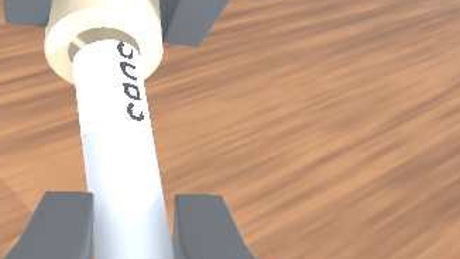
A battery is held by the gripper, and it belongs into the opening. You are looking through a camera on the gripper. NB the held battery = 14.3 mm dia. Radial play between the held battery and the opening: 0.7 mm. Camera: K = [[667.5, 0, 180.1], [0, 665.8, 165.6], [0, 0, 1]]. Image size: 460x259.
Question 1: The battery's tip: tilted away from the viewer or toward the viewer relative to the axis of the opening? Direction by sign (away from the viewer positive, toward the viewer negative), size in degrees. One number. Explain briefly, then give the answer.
If it were straight, the battery would be seen about 47° from end-on
It's seen about 53° from end-on
Its back end leans 53 - 47 = 6° away from the viewer, so its tip points toward the viewer
Final answer: -6
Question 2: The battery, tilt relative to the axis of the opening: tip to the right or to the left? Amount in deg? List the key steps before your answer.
Tip at [105, 59]
30 mm back along its center line: [123, 181]
If it were straight, that would be at [107, 175]
The difference has a component of 16.5 px to the right
At about 5.18 px/mm, that's 16.5 / 5.18 = 3.2 mm
Its back end leans asin(3.2 / 30) = 6° that way, so its tip points to the left
Final answer: 6° left
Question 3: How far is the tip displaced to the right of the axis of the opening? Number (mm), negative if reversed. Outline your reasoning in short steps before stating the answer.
Tip at [105, 59], opening at [104, 53]
Gap along the axis ≈ 2.5 mm
Pushed straight in, it lands at [105, 51]
Its miss has a component of 1.6 px to the right
Scale that way ≈ 4.59 px/mm
Offset = 1.6 / 4.59 = 0.3 mm
Final answer: 0.3
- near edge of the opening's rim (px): [103, 27]
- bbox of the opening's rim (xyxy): [68, 27, 139, 77]
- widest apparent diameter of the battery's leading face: 66 px
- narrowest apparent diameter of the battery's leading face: 40 px
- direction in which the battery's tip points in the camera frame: [-0.17, -0.87, 0.46]
